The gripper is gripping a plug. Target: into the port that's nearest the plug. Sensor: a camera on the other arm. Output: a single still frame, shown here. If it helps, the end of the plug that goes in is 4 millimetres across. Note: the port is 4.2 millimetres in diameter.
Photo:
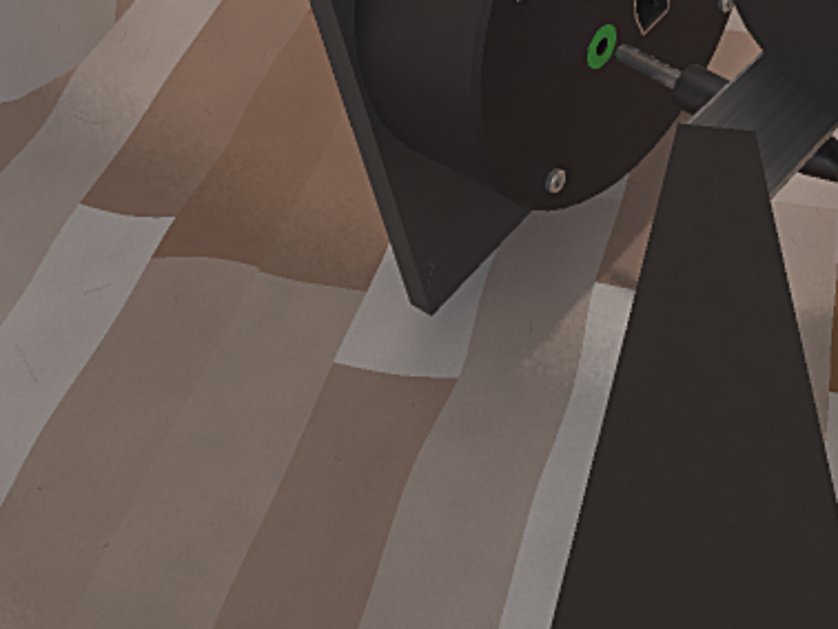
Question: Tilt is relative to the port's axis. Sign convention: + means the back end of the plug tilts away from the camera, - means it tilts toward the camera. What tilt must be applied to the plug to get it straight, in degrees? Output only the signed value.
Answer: +3
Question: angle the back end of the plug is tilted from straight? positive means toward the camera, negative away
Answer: +3°
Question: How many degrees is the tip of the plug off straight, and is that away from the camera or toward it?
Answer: 3°, away from the camera
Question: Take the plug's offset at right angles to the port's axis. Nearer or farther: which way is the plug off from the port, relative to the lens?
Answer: Farther
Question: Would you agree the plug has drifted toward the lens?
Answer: No
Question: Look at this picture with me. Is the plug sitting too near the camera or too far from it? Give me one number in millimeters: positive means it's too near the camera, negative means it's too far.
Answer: -2 mm
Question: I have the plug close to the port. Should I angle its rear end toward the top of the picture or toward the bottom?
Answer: Top
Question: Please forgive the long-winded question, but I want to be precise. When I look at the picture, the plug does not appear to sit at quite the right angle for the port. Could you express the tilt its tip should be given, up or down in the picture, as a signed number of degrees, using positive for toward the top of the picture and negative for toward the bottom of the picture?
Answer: -4°
